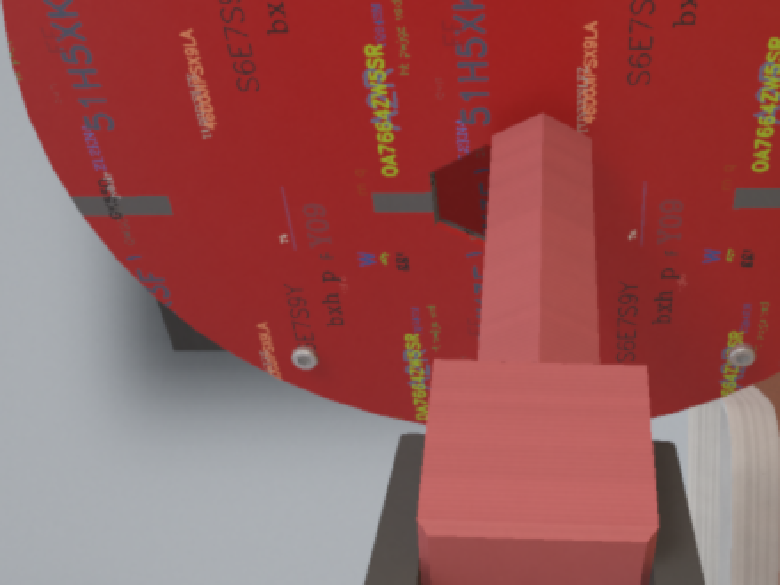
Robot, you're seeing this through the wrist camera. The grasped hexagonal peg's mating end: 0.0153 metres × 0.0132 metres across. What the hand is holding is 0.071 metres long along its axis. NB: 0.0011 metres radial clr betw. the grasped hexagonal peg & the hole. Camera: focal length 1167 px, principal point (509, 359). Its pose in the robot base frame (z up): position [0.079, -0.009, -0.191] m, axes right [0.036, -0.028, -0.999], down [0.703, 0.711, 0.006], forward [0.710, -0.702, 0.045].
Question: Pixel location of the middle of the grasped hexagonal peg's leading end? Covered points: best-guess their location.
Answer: (540, 157)
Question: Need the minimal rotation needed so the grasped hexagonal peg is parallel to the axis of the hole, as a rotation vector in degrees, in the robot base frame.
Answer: [0, 0, 0]
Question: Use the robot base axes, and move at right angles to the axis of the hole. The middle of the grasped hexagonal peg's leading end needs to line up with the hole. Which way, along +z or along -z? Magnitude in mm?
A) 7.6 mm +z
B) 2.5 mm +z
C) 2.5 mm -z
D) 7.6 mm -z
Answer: A
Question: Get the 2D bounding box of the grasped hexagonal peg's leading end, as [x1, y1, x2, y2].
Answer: [496, 117, 586, 196]
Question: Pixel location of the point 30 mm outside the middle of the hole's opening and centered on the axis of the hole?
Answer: (480, 346)
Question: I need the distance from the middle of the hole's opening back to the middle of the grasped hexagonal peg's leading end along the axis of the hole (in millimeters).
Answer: 2.4
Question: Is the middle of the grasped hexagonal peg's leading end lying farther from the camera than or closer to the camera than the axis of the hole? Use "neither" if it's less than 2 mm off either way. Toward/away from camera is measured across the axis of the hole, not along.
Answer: closer
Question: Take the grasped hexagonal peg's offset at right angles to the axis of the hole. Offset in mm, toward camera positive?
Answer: 9.3 mm
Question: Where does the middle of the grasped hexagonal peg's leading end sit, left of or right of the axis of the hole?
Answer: right
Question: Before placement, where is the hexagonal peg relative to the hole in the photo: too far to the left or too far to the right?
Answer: It's too far to the right.
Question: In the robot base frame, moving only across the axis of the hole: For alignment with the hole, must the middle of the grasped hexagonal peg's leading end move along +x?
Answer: yes
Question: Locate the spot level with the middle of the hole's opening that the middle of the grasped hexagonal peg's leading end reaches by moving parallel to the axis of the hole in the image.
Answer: (541, 147)
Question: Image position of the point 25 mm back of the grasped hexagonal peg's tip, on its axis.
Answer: (539, 279)
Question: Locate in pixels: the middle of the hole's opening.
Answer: (489, 199)
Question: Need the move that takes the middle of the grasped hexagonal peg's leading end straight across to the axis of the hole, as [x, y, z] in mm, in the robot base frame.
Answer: [8.8, 0.0, 7.6]
